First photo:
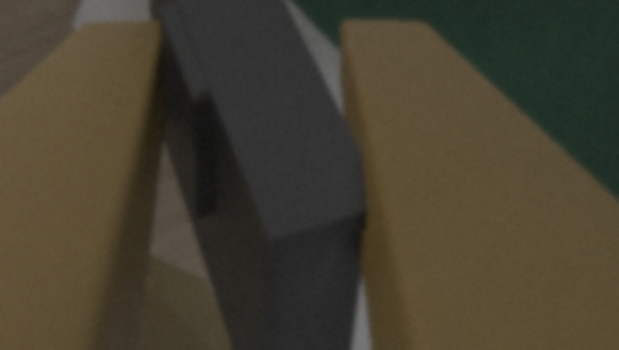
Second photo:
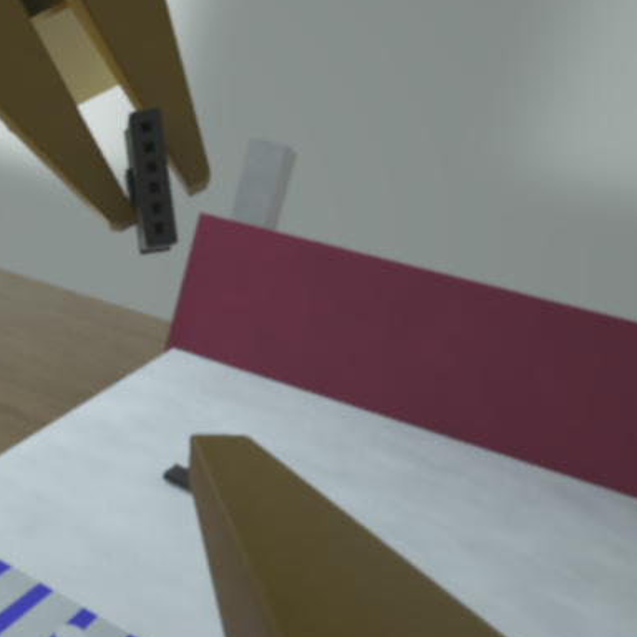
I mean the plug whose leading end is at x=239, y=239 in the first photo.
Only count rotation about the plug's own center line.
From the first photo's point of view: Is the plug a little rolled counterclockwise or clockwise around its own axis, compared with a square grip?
Counterclockwise
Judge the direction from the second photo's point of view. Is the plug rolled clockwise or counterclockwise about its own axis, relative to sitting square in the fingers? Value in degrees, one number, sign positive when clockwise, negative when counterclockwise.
19
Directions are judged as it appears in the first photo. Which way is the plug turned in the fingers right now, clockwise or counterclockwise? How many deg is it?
19° counterclockwise
